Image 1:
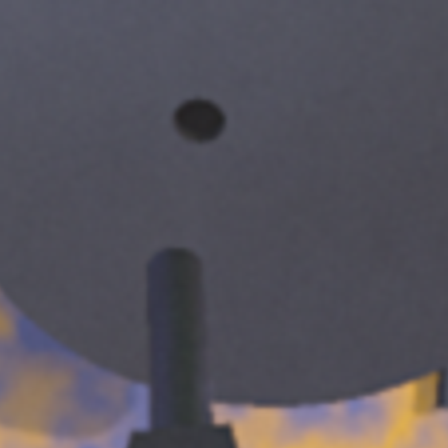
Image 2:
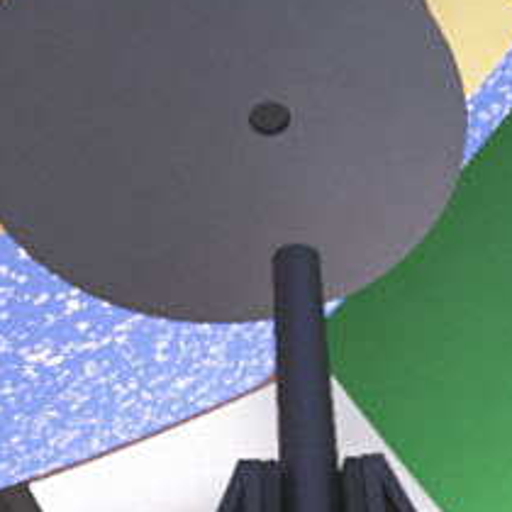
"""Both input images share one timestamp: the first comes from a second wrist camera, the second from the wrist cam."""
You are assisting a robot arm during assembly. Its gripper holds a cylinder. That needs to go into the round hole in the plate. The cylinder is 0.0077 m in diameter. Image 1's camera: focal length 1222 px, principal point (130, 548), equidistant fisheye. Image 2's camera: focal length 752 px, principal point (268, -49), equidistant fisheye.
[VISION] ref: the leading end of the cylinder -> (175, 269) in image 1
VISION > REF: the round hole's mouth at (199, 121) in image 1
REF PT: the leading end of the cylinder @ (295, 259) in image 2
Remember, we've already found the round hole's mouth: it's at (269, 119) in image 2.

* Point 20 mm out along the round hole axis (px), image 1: (192, 193)
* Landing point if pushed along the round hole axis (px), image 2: (282, 115)
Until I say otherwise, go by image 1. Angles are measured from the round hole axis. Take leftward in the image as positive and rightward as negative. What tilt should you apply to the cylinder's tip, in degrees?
-5°
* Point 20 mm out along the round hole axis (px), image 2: (273, 181)
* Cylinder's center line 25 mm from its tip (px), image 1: (180, 403)
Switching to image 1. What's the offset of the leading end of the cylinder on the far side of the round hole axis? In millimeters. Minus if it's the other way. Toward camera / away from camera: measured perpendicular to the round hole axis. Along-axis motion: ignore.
-2.4
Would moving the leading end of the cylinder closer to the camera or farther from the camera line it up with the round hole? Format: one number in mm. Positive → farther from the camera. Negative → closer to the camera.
+2.4
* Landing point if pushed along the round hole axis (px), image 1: (191, 107)
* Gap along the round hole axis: 40.7 mm
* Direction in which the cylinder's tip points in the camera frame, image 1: [0.00, -0.80, 0.60]
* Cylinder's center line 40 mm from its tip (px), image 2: (310, 493)
